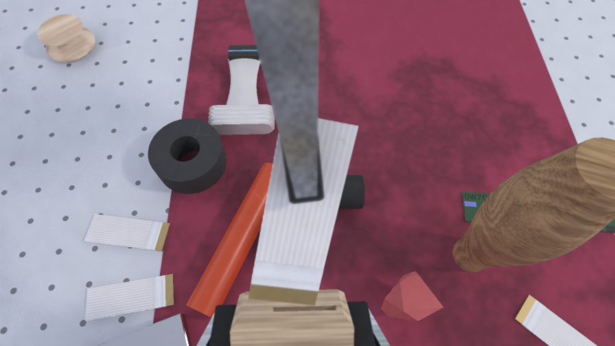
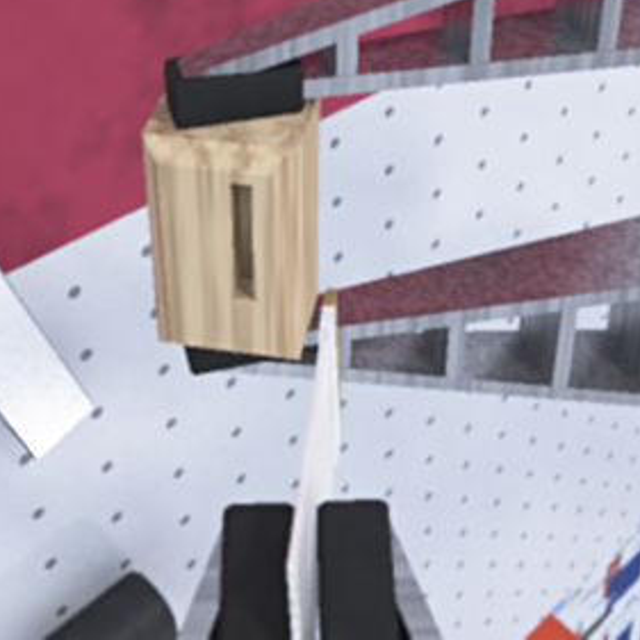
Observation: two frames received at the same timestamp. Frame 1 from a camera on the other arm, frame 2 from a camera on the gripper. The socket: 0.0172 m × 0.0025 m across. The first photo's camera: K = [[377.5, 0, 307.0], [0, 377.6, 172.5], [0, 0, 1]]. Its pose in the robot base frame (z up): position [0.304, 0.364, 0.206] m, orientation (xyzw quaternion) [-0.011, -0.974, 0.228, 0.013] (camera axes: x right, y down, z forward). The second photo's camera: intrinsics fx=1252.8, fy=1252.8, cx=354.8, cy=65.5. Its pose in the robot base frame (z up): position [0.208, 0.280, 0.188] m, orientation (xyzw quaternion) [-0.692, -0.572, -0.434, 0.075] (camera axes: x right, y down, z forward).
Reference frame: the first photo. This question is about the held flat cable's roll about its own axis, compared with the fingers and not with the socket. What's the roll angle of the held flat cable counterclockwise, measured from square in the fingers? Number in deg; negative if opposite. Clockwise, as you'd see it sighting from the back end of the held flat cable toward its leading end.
2

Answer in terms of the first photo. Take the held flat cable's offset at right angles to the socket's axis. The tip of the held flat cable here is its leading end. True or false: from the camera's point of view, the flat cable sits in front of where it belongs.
True

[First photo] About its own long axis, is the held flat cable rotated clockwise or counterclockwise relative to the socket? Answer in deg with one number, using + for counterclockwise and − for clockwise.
5

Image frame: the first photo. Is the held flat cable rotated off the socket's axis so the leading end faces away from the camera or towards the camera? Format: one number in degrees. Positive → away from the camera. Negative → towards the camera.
6

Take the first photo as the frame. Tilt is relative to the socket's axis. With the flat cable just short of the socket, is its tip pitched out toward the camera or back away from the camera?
Back away from the camera

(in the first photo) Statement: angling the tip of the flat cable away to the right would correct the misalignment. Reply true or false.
true

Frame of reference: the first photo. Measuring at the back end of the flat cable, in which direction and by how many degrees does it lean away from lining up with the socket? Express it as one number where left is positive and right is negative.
-11°
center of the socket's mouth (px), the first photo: [304, 307]
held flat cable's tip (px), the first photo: [282, 300]
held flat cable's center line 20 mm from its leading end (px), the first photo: [298, 224]
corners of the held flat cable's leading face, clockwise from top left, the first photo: [248, 295], [314, 302], [314, 305], [248, 298]
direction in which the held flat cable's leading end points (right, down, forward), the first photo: [-0.20, 0.94, 0.28]
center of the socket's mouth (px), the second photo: [242, 245]
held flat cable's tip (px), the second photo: [333, 351]
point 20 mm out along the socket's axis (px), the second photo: [197, 363]
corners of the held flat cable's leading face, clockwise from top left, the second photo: [325, 288], [335, 288], [342, 411], [332, 411]
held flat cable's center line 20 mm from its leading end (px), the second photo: [320, 461]
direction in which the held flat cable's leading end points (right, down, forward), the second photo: [0.05, -0.32, 0.94]
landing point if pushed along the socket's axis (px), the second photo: [347, 295]
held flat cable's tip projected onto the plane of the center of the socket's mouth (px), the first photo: [282, 337]

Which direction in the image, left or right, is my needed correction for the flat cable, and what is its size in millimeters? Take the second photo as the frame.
Left, 14 mm

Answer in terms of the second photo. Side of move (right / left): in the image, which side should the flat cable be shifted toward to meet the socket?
Left
